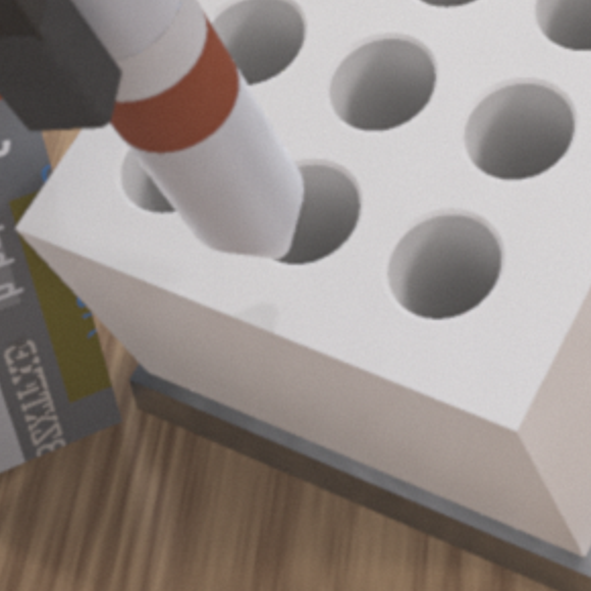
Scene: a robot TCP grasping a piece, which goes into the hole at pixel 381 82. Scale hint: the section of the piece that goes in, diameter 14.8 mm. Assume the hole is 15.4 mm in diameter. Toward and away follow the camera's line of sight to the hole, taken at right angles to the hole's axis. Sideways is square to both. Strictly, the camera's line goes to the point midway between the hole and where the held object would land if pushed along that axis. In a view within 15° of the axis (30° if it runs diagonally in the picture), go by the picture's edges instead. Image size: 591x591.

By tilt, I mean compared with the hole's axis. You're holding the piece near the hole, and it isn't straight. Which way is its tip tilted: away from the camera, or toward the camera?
away
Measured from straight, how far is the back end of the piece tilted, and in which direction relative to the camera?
2°, toward the camera
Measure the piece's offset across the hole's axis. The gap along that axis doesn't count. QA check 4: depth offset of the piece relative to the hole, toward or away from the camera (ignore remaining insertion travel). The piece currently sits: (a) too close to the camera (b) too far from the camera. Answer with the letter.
a
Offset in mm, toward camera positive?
21 mm
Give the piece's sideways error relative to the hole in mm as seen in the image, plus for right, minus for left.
-23 mm
